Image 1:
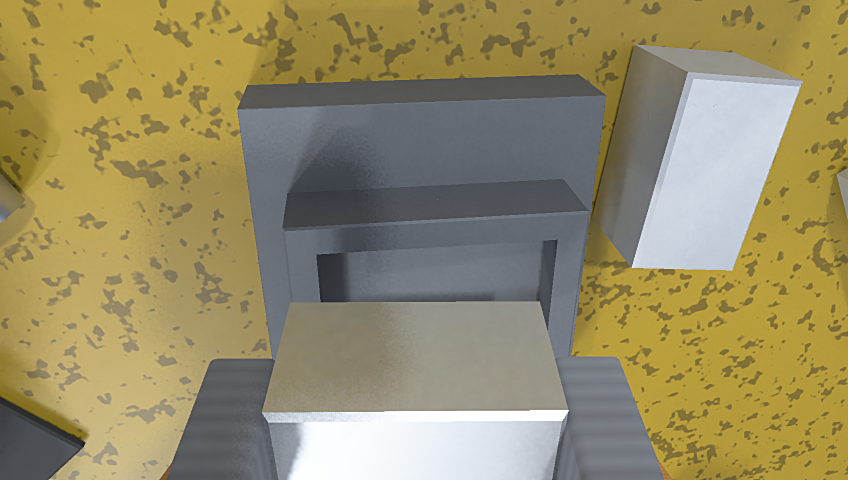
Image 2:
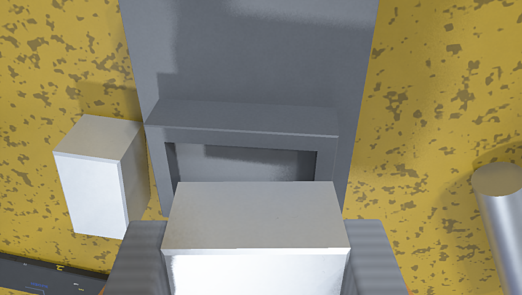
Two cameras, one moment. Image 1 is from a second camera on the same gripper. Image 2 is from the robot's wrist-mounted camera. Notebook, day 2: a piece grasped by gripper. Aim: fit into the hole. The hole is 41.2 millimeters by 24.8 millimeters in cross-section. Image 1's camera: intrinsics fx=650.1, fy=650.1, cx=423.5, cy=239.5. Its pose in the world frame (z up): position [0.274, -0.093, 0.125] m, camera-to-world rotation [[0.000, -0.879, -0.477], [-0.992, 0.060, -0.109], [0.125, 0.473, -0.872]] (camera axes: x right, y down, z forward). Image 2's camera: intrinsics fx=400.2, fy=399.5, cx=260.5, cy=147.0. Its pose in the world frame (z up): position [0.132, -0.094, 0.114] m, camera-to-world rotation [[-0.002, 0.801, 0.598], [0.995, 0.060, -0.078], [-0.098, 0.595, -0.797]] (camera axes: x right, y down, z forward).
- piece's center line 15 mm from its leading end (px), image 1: [415, 423]
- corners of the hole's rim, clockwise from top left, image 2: [164, 141], [317, 151], [310, 216], [175, 207]
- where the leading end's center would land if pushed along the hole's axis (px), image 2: [260, 182]
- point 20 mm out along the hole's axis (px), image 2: [229, 235]
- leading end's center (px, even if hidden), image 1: [415, 351]

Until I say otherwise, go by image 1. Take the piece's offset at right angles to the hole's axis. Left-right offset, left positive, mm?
5.4 mm
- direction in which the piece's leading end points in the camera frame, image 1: [-0.01, -0.54, 0.84]
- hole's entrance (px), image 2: [241, 181]
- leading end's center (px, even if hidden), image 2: [255, 212]

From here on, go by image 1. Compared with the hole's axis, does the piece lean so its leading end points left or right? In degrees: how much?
7° right

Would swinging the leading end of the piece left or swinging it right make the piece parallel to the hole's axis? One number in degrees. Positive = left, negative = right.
7
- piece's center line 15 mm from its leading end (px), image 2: [255, 256]

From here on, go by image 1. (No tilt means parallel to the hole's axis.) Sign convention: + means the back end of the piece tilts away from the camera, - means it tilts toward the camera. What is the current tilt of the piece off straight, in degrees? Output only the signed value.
+3

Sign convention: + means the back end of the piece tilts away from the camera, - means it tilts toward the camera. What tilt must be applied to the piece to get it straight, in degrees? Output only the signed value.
-3
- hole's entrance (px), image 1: [438, 307]
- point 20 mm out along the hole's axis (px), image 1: [457, 382]
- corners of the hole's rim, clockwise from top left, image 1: [316, 254], [557, 239], [545, 353], [326, 371]
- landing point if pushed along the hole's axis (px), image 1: [408, 310]
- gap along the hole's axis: 11.6 mm

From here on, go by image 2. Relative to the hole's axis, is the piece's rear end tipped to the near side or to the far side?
near side

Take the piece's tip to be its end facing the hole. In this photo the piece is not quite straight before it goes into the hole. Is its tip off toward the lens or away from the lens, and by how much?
Away from the lens, 5°
